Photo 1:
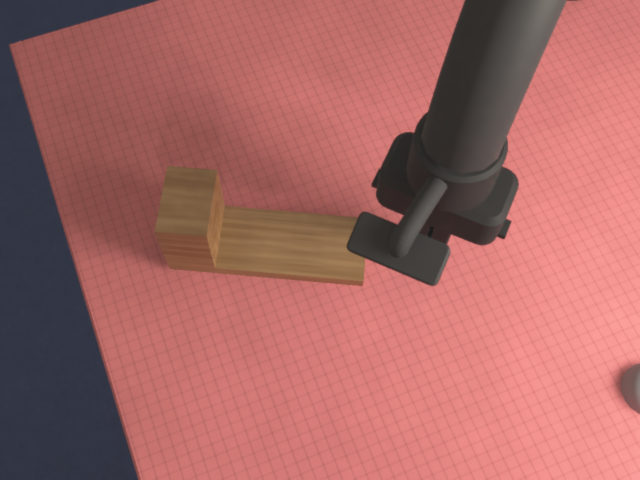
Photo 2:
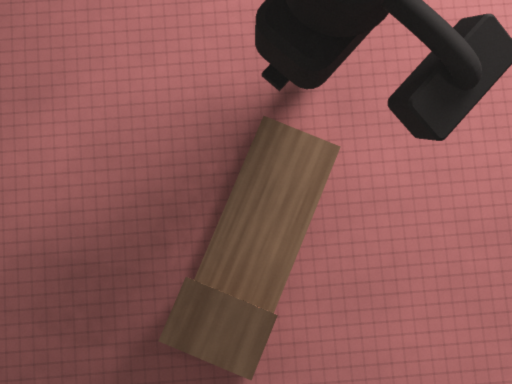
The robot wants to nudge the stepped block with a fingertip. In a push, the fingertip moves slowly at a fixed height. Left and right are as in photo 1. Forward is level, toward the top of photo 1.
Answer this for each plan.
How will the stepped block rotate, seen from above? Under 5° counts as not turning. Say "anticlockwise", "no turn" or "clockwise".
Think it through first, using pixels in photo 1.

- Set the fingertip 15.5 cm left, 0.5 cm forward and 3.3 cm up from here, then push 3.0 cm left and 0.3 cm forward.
Center of mass: [225, 229]
Path: [236, 216] to [198, 213]
The line of the push goes through the center of mass.
That leaves almost no lever to turn it.
Answer: no turn
